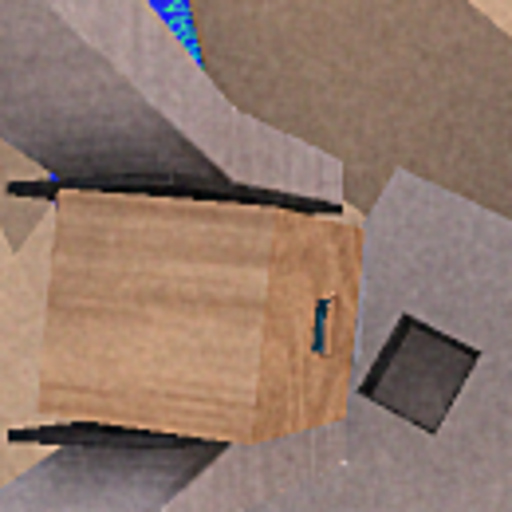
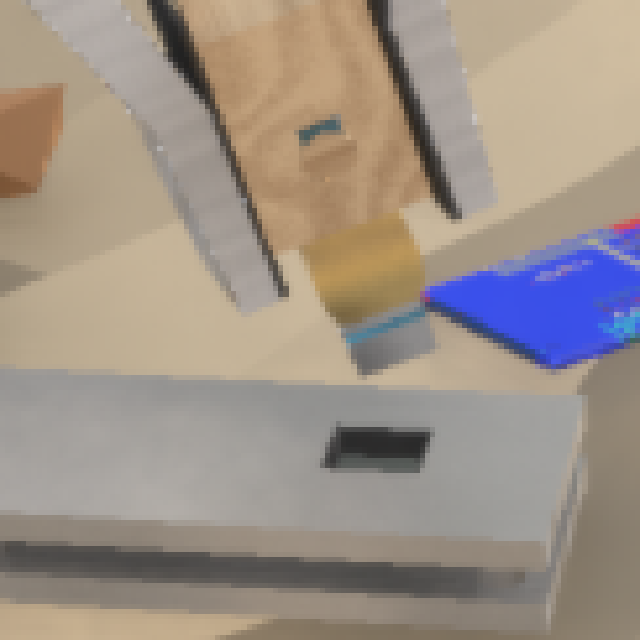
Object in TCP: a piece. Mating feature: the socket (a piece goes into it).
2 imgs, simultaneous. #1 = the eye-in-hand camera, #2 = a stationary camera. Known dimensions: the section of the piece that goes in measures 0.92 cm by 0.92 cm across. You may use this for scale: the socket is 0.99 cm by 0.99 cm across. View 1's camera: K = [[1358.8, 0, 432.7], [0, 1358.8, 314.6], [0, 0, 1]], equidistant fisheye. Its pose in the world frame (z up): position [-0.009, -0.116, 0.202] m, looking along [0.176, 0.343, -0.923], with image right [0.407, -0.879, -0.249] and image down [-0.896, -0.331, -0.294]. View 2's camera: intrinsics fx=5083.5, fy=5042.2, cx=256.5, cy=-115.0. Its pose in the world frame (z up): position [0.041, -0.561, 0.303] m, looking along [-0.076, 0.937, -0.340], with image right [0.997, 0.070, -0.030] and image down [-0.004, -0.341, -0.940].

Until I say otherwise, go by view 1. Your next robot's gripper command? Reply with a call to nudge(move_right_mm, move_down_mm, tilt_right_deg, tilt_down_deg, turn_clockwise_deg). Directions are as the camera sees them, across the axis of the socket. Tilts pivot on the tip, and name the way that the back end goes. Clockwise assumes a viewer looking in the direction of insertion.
nudge(8.8, 5.3, -2, -17, 21)
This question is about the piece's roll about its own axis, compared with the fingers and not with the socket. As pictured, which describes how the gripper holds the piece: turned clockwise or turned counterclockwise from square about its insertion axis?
It's held turned clockwise from square.
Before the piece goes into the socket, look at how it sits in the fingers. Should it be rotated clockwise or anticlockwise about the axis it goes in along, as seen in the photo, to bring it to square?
It should be rotated anticlockwise.
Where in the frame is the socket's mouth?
[418, 372]
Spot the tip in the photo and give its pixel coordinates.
[324, 314]
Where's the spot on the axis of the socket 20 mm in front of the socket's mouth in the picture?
[367, 322]
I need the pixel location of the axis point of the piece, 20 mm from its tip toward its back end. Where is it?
[268, 313]
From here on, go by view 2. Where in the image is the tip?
[390, 344]
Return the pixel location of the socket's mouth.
[377, 449]
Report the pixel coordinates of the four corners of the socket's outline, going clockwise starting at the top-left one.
[339, 427], [428, 431], [415, 472], [324, 467]
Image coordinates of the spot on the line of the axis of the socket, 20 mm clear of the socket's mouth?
[373, 282]
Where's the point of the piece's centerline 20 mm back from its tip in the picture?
[338, 198]
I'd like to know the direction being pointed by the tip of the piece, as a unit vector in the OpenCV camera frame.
[0.29, 0.84, 0.45]
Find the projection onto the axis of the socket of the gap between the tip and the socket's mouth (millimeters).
7.9
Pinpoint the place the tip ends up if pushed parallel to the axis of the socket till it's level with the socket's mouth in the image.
[392, 408]
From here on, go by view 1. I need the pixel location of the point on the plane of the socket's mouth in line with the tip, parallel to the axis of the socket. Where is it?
[346, 333]
